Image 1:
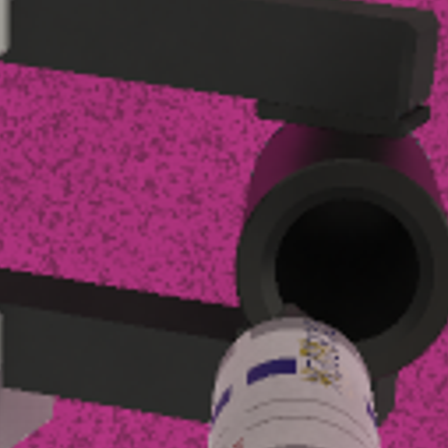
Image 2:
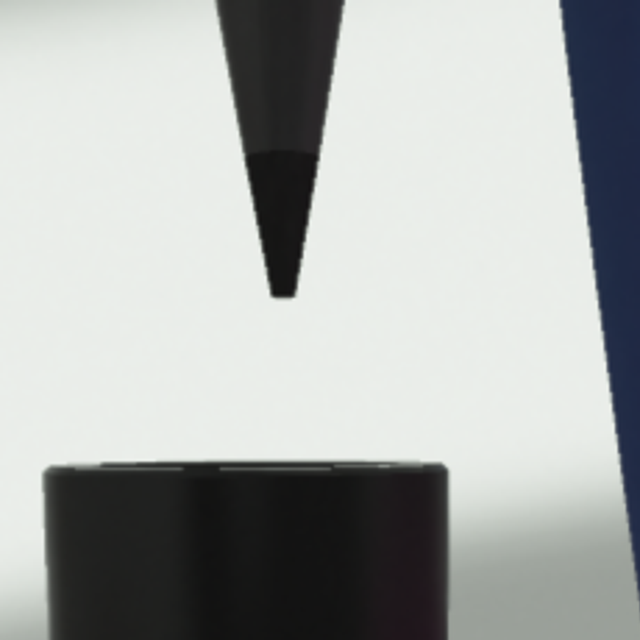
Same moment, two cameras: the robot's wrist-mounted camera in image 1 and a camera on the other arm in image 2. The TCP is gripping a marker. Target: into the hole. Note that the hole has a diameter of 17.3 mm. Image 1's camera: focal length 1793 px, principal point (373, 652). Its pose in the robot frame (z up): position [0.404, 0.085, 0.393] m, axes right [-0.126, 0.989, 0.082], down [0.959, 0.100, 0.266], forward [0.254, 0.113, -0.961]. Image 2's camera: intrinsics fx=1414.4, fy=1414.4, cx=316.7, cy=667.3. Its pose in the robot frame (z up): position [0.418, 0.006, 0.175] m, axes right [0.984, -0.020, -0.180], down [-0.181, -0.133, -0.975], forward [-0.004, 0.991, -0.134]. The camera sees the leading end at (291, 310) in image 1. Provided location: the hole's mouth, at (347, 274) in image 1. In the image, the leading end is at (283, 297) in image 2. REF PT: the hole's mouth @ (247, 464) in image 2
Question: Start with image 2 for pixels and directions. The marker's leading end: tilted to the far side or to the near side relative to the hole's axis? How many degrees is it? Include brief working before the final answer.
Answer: If it were straight, the marker would be seen about 95° from end-on
It's seen about 96° from end-on
Its rear end leans 96 - 95 = 1° to the far side, so its leading end points to the near side
Answer: 1° to the near side
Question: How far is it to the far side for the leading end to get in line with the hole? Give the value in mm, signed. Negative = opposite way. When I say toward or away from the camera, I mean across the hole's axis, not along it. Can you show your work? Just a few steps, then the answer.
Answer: Image 2: leading end at (283, 297), hole at (247, 464)
Image 1: leading end at (291, 310), hole at (347, 274)
Let g be the gap along the axis, d the offset away from image 2's camera, and s the offset to the right in image 2
s ≈ 2.4 mm
In image 2 it looks 10.0 mm out along the axis: 1.0 g + 0.02 d = 10.0
In image 1 it looks -6.6 mm across the axis (right is positive): 0.98 d - 0.17 s = -6.6
Solving: g = 10.1 mm, d = -6.3 mm
Answer: 6.3
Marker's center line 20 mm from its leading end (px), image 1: (292, 359)
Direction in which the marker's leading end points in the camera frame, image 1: [-0.05, -0.42, 0.90]
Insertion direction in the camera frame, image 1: [-0.03, -0.42, 0.91]
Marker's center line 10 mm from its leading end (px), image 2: (281, 125)
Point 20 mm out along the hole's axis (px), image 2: (242, 148)
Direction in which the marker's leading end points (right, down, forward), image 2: [0.01, 0.99, 0.15]
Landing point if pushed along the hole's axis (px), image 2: (285, 466)
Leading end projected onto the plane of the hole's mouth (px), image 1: (292, 288)
